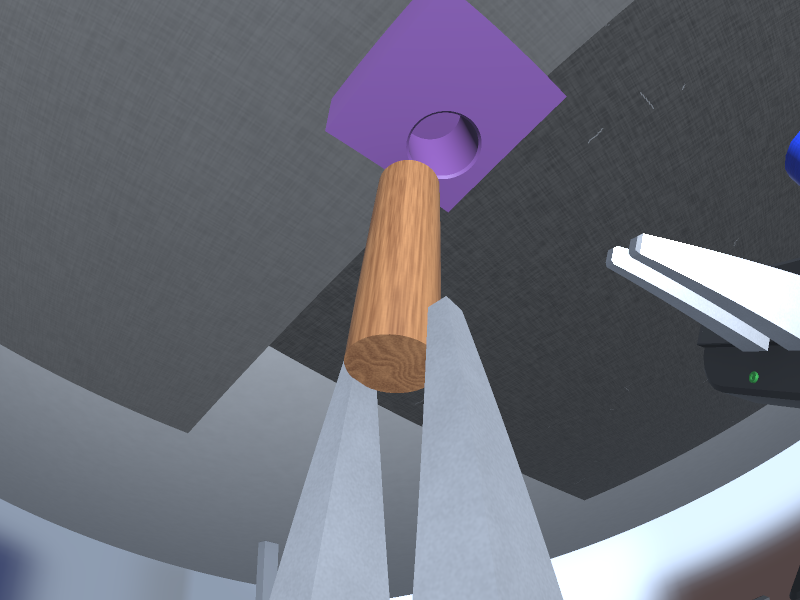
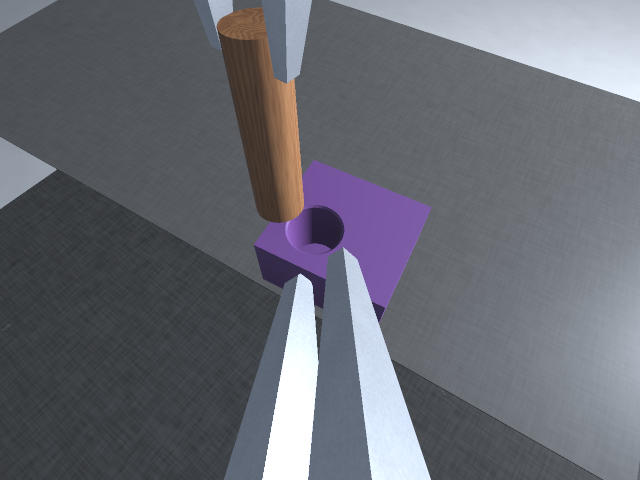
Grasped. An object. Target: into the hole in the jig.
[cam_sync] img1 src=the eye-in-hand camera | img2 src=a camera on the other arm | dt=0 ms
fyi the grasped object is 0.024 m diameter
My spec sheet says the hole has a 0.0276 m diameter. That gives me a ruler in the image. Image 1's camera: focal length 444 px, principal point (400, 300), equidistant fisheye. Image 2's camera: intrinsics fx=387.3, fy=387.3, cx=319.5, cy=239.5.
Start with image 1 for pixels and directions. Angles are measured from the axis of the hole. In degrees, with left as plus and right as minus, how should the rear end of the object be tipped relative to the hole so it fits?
-7°
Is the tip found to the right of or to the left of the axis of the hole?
Left
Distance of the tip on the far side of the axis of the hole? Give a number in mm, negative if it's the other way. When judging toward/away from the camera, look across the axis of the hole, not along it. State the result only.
11
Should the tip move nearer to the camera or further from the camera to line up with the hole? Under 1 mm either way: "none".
Nearer
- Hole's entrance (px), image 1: (444, 146)
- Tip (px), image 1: (408, 186)
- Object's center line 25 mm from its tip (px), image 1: (405, 222)
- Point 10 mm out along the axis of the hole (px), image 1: (448, 157)
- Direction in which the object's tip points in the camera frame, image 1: [0.06, -0.70, 0.71]
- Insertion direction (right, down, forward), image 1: [-0.07, -0.70, 0.72]
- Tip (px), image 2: (280, 204)
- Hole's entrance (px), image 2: (314, 228)
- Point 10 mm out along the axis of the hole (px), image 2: (314, 217)
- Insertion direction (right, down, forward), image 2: [-0.01, 0.51, 0.86]
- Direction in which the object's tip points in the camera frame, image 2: [0.02, 0.62, 0.79]
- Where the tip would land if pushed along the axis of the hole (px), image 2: (281, 210)
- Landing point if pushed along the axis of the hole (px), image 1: (407, 180)
